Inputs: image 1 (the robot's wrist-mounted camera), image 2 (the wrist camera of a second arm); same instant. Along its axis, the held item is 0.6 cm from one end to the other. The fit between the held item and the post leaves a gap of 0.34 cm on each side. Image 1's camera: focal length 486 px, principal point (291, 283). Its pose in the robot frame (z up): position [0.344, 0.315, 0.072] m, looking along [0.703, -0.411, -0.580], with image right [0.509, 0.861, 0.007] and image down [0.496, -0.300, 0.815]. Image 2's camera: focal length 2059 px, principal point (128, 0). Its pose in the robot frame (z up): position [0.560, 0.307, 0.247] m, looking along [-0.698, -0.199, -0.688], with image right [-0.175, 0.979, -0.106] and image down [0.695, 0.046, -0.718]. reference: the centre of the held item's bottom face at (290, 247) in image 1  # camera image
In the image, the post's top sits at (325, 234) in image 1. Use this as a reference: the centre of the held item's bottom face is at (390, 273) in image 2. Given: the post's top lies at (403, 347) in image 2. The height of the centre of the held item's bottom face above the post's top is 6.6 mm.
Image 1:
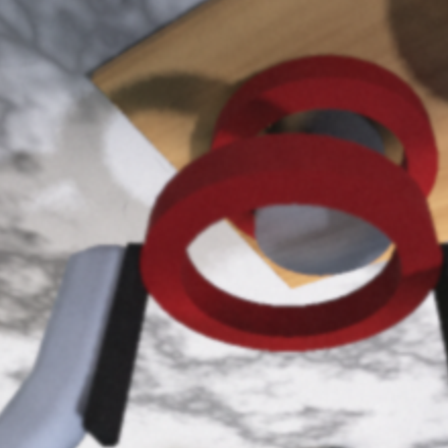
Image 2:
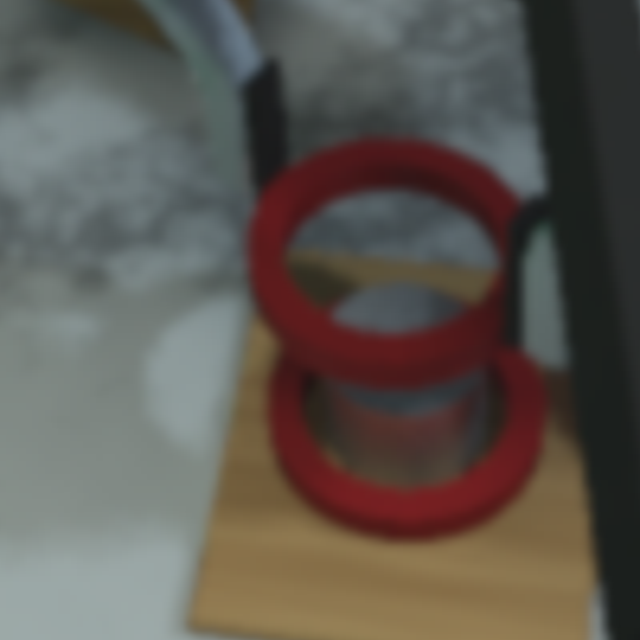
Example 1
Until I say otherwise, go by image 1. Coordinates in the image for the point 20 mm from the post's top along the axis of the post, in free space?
(333, 351)

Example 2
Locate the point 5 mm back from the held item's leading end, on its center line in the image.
(291, 276)

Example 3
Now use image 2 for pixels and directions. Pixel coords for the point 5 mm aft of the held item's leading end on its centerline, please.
(390, 249)

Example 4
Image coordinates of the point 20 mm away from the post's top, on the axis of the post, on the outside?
(401, 251)

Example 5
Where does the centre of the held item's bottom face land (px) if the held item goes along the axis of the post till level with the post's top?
(391, 304)

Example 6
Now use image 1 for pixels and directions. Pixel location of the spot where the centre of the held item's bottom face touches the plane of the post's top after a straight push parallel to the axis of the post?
(290, 212)

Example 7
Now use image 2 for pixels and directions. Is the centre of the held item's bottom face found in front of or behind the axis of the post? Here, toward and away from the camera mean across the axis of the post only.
Behind

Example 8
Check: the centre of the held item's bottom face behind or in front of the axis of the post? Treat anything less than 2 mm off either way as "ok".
Behind

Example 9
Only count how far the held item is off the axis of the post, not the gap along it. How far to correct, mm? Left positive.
-1 mm

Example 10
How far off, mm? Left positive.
1 mm

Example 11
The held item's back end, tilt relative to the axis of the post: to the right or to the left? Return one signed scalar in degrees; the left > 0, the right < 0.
-1

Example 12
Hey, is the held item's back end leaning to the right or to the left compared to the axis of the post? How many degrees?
1° right
